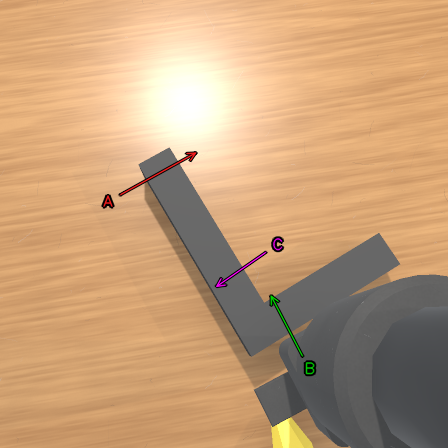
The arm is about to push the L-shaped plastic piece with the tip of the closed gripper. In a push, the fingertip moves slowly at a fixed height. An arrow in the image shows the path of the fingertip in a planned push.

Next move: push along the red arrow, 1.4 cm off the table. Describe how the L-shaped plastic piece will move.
It slides, and turns clockwise by about 25° (seen from above).

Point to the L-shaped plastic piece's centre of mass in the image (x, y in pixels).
(253, 263)
